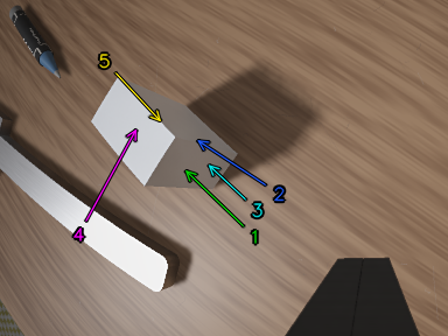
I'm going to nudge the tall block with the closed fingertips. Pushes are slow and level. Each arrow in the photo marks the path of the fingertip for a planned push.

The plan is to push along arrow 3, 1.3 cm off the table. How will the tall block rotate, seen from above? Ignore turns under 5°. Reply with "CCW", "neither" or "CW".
neither
